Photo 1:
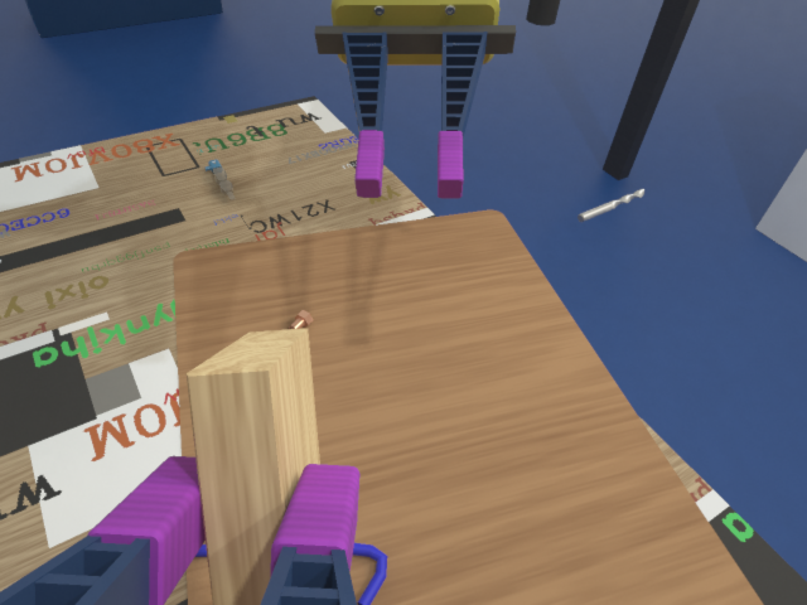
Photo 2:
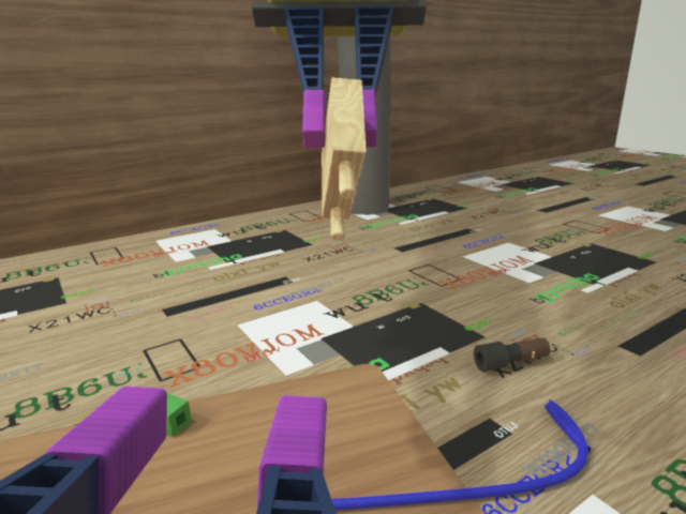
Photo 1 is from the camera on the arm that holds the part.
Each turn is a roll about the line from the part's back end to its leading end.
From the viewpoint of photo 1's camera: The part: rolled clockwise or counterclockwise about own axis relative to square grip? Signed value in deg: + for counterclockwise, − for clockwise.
+8
